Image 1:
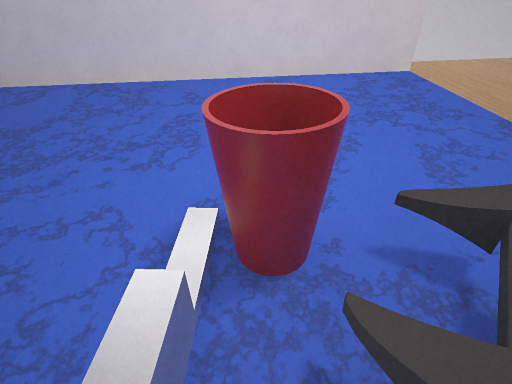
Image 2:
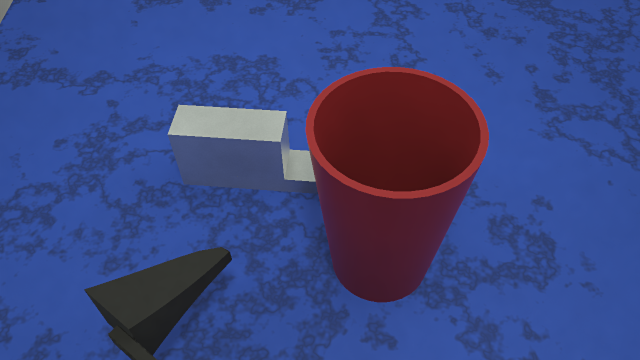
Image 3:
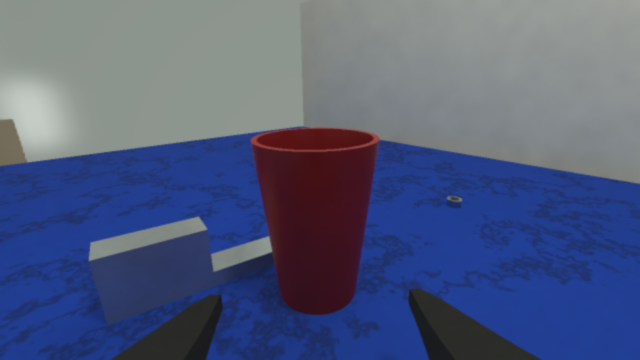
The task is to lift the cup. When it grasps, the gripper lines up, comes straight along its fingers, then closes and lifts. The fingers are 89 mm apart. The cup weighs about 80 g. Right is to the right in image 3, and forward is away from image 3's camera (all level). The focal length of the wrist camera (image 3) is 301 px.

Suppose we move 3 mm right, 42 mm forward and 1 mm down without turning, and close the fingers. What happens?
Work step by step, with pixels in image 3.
Open fingertips: (247, 254) and (393, 250)
Their height above the table: 47 mm
Way in: clear.
The fingers overlap it by 6 mm from their tips.
They meet a corner or a slope.
That's too steep for friction to hold.
Answer: It slips out as the fingers close.
